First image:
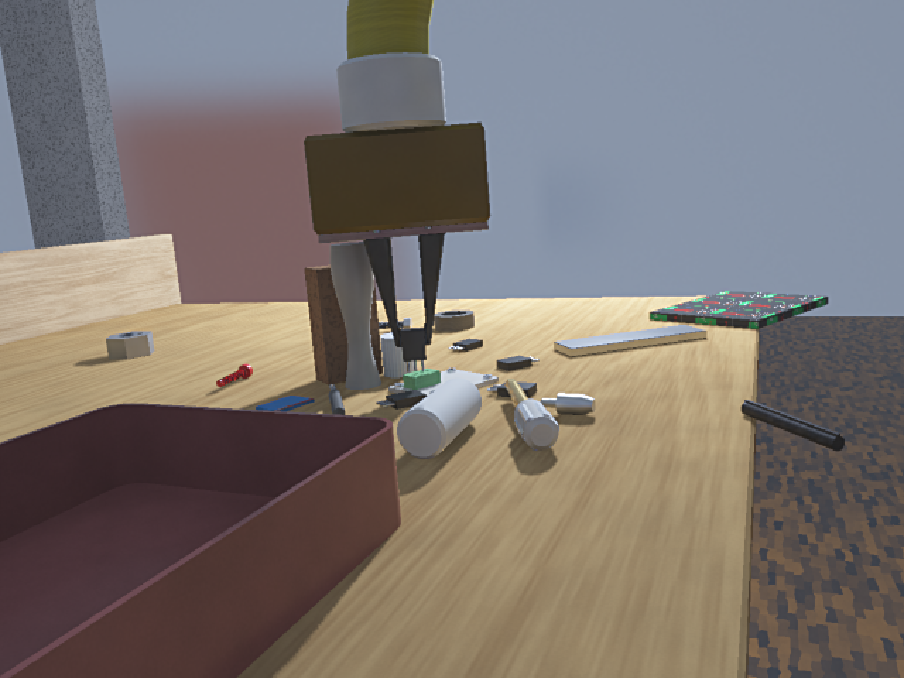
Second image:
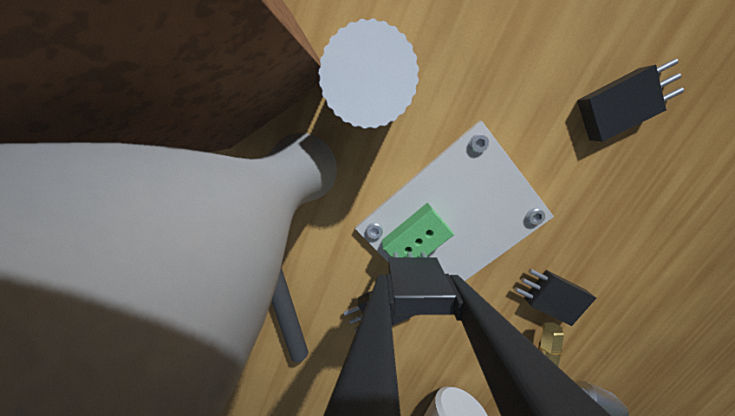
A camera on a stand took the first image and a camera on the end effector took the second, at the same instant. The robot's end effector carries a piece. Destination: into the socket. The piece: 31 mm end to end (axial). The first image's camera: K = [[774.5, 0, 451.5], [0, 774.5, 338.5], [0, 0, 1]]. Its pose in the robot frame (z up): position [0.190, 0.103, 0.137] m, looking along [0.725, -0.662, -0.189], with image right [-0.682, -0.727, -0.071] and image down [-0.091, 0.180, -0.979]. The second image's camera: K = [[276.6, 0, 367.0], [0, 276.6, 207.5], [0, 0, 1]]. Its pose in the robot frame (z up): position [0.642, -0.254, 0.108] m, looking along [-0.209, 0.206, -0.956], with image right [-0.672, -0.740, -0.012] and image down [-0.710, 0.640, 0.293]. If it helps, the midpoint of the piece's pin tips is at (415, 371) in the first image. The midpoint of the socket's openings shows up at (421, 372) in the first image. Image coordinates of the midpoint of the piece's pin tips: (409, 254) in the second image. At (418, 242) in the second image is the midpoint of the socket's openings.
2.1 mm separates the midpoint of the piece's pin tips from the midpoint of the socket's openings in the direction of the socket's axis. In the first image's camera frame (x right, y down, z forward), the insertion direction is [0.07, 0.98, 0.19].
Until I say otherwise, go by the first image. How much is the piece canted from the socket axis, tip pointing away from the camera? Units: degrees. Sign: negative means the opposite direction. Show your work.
If it were straight, the piece would be seen about 77° from end-on
It's seen about 77° from end-on
Its back end leans 77 - 77 = 0°
Final answer: 0
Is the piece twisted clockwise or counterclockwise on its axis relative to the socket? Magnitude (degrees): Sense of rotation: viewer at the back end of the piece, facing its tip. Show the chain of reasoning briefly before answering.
Across its tip, its midline runs from (407, 372) to (424, 370)
Matched to the socket, that would run from (409, 373) to (422, 369)
So it's rolled about 42° clockwise
Final answer: clockwise, 42°
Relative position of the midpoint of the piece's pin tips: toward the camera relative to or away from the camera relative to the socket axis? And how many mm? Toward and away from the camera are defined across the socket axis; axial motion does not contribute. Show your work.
The first image: tip at (415, 371), socket at (421, 372)
The second image: tip at (409, 254), socket at (418, 242)
Let g be the gap along the axis, d the offset away from the first image's camera, and s the offset to the right in the first image
s ≈ -3.8 mm
In the first image it looks 1.1 mm out along the axis: 0.97 g + 0.23 d = 1.1
In the second image it looks 2.9 mm out along the axis: 0.44 g - 0.84 d + 0.31 s = 2.9
Solving: g = 2.0 mm, d = -3.8 mm
Final answer: toward, 3.8 mm
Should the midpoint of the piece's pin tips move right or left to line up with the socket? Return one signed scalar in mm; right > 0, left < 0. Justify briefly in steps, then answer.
Tip at (415, 371), socket at (421, 372)
Gap along the axis ≈ 2.1 mm
Pushed straight in, it lands at (416, 374)
Its miss has a component of 5.4 px left
Scale that way ≈ 1.43 px/mm
Offset = 5.4 / 1.43 = 3.8 mm
Final answer: 3.8
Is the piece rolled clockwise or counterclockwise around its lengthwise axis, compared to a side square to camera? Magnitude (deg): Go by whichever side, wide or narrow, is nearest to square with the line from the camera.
Hard to tell from this view: somewhere between 13° clockwise and 25° counterclockwise. A closer look or another angle would help.
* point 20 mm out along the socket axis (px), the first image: (419, 344)
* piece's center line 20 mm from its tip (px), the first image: (413, 343)
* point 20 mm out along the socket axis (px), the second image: (429, 269)
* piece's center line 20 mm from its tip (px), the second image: (418, 284)
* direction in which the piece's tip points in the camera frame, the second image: [0.01, -0.29, 0.96]
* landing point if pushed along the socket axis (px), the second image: (408, 251)
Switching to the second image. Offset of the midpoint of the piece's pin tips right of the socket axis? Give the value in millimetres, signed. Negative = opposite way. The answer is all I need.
-4.8
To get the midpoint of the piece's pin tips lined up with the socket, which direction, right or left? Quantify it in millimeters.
right, 4.8 mm
